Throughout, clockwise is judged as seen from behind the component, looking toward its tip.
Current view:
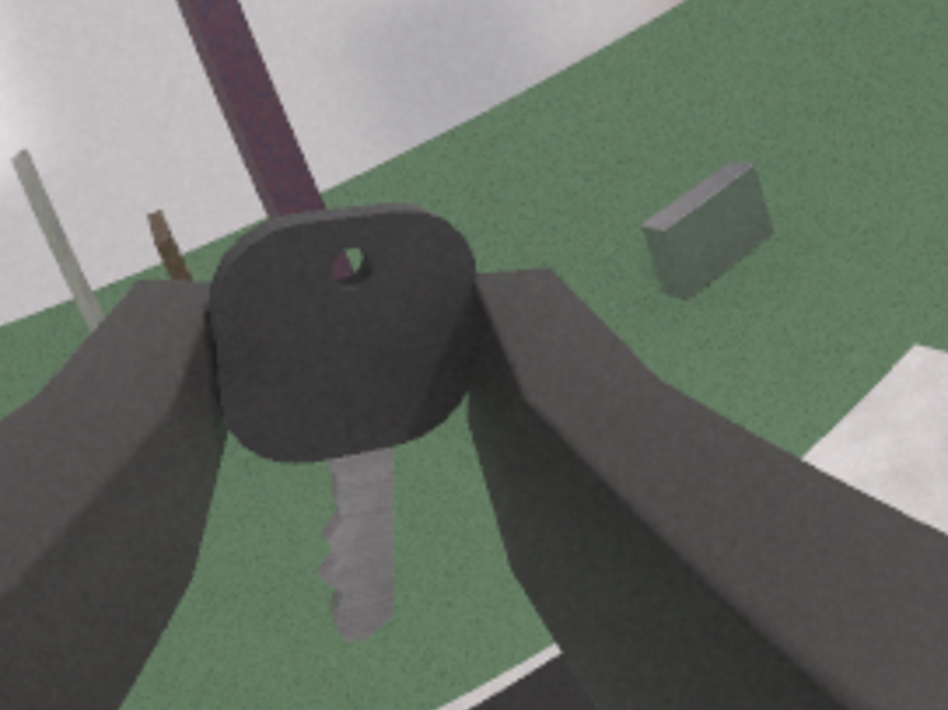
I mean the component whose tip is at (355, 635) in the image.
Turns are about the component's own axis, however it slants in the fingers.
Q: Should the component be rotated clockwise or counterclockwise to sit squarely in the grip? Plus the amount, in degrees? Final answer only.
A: 18° clockwise
